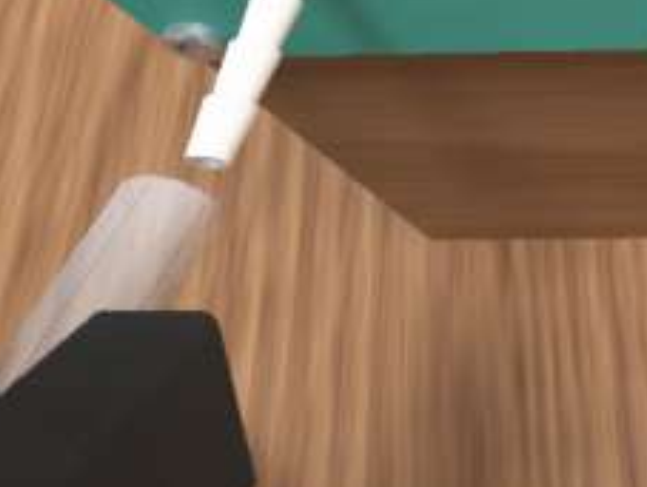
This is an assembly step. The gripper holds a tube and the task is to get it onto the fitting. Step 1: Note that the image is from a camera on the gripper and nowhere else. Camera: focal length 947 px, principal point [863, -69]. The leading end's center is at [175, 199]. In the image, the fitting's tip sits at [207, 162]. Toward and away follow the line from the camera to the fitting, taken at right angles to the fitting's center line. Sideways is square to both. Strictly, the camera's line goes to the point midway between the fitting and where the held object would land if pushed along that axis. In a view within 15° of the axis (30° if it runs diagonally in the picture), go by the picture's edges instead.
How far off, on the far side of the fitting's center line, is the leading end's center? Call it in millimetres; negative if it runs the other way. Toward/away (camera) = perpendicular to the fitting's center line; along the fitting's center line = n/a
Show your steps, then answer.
Leading end at [175, 199], fitting at [207, 162]
Gap along the axis ≈ 3.5 mm
Pushed straight on, it lands at [191, 162]
Its miss has a component of 3.6 px to the far side
Scale that way ≈ 3.69 px/mm
Offset = 3.6 / 3.69 = 1.0 mm
=> 1.0
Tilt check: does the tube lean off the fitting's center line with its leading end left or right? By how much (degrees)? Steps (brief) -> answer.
Leading end at [175, 199]
10 mm back along its center line: [105, 306]
If it were straight, that would be at [123, 314]
The difference has a component of 20.7 px left
At about 14.24 px/mm, that's 20.7 / 14.24 = 1.5 mm
Its tail end leans asin(1.5 / 10) = 9° that way, so its leading end points right
=> Right, 9°
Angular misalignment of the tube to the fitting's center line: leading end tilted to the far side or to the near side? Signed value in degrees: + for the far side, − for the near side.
7
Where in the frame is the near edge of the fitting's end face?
[210, 156]
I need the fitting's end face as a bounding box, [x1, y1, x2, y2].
[184, 154, 229, 170]
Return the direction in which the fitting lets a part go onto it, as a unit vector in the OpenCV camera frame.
[0.00, -0.81, 0.59]
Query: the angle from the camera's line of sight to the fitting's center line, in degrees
72°
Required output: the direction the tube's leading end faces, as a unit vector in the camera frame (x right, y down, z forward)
[0.05, -0.69, 0.72]
